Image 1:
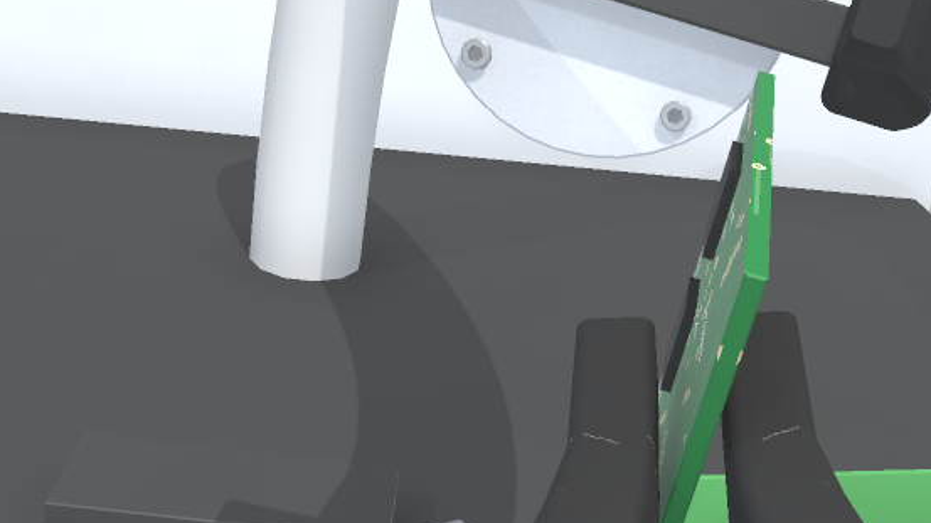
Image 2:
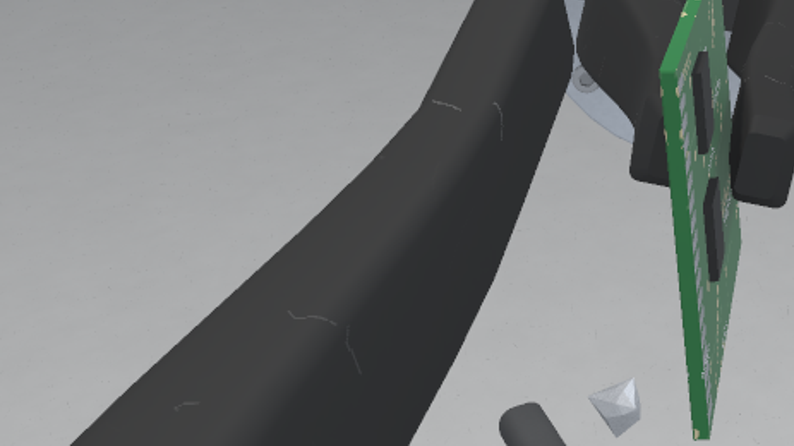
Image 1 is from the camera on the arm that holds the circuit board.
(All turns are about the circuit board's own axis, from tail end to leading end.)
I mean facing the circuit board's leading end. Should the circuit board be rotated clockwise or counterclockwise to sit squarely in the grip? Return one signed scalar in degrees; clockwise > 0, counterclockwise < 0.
18
